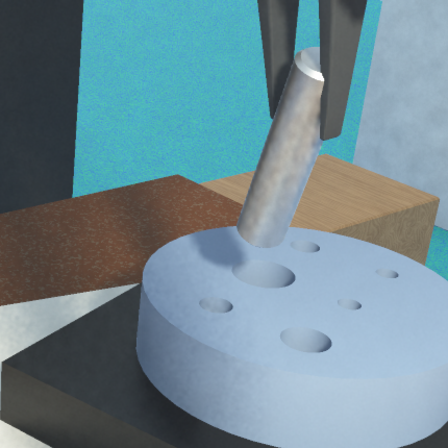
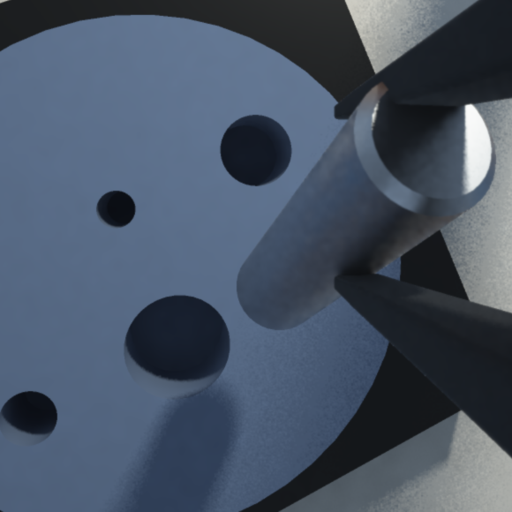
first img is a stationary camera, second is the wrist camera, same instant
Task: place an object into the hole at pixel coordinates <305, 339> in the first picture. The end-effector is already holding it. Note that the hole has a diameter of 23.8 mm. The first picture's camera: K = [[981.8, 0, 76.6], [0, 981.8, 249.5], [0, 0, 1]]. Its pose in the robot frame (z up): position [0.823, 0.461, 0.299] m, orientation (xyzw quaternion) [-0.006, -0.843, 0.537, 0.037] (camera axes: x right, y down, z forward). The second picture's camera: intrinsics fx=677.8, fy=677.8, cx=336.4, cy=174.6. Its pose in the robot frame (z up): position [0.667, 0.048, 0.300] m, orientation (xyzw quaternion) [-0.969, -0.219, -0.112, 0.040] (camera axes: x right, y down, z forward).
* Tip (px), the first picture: x=259, y=233
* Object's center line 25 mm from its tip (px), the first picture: x=273, y=194
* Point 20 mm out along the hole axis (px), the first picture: x=312, y=301
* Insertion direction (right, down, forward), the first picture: [-0.06, 0.91, 0.42]
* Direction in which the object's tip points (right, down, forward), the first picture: [-0.13, 0.69, 0.71]
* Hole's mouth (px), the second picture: x=256, y=150
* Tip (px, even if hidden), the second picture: x=277, y=288
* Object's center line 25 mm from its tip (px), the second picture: x=300, y=265
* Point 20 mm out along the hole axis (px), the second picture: x=264, y=146
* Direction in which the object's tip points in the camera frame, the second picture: [-0.31, 0.37, 0.87]
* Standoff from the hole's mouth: 37.2 mm
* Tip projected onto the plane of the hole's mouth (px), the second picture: x=260, y=273
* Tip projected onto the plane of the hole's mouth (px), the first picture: x=249, y=301
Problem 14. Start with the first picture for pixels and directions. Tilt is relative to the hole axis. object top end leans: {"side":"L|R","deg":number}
{"side":"R","deg":10}
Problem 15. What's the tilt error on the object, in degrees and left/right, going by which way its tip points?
10° left
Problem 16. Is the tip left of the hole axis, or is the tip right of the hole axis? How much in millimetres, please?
28.8 mm left
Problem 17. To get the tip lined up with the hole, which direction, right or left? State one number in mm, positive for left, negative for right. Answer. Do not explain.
-28.8
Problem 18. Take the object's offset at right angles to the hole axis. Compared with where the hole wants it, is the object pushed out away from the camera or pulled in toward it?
Pushed out
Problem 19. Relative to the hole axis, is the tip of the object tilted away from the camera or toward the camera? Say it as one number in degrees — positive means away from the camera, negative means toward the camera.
+19
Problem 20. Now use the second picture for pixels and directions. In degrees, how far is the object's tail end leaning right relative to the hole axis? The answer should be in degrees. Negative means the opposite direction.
+5
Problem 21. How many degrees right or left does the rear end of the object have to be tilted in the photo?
5° left.
